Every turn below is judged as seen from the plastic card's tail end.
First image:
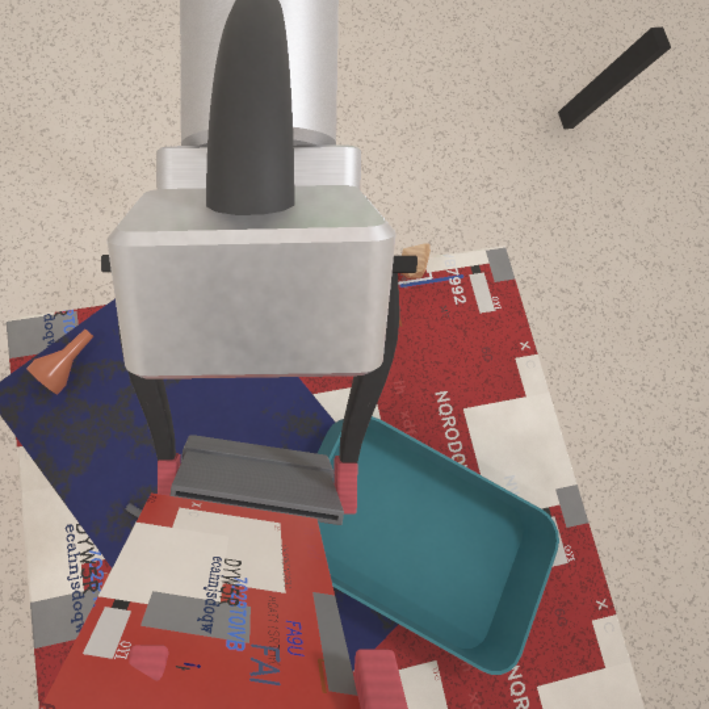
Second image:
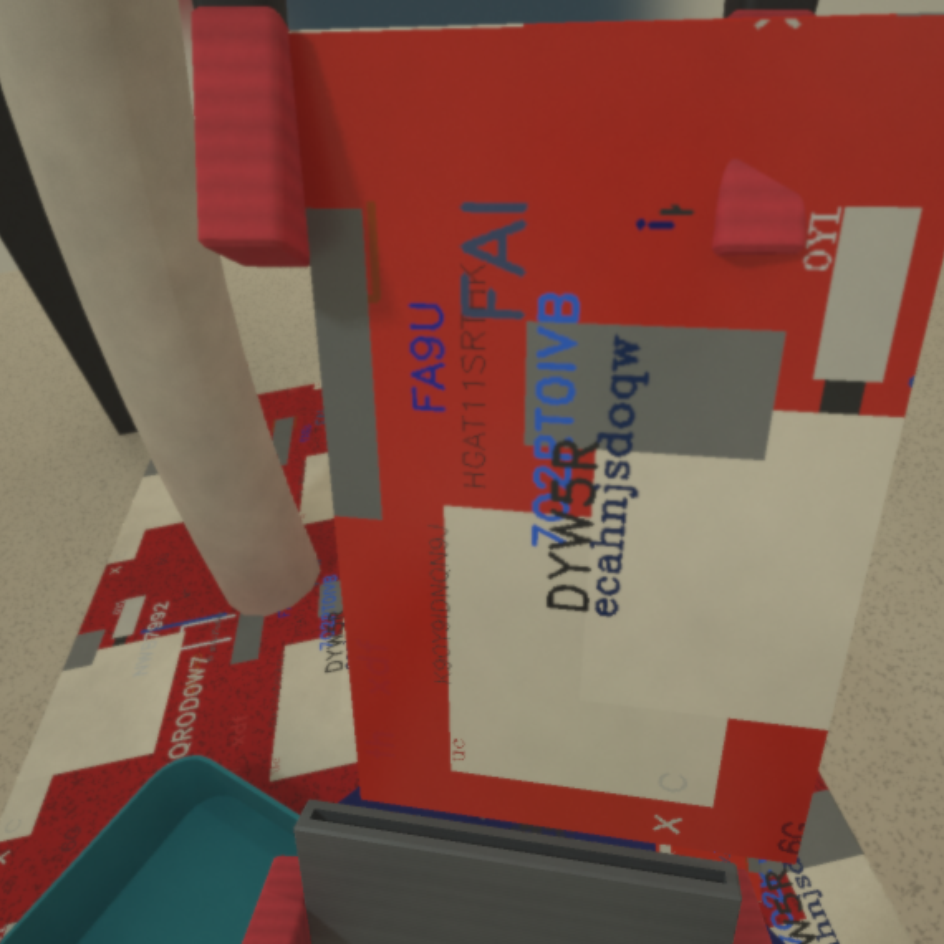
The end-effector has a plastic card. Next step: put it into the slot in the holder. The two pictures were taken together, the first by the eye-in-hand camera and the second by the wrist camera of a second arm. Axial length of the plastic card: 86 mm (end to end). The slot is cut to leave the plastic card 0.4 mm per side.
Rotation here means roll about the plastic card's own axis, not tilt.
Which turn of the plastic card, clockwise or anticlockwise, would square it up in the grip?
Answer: Anticlockwise
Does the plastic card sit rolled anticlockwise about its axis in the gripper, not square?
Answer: No
